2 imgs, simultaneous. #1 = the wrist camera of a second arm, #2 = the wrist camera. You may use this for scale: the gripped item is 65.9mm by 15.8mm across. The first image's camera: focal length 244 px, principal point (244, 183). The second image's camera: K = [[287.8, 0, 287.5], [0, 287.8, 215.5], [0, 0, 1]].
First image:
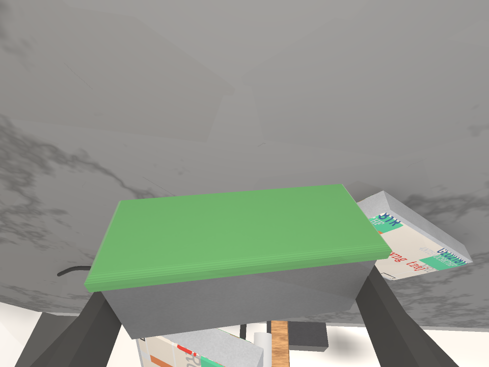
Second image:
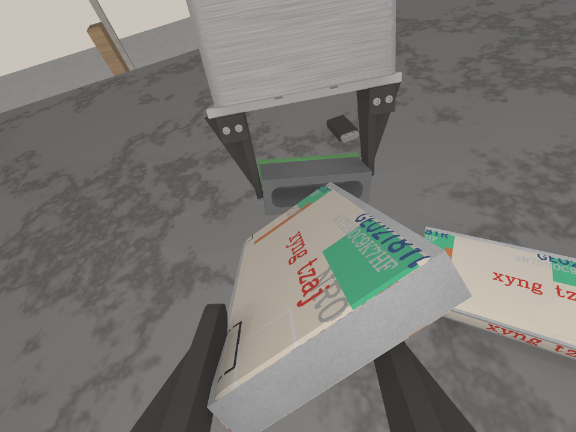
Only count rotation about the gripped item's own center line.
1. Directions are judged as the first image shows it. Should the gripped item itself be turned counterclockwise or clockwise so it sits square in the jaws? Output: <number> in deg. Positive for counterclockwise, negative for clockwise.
+33
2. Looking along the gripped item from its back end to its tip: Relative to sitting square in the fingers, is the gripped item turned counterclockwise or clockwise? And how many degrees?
33° counterclockwise
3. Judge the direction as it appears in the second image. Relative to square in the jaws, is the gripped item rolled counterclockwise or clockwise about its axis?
counterclockwise
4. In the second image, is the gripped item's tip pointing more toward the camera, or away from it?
away
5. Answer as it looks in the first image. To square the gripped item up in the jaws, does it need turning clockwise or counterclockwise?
counterclockwise
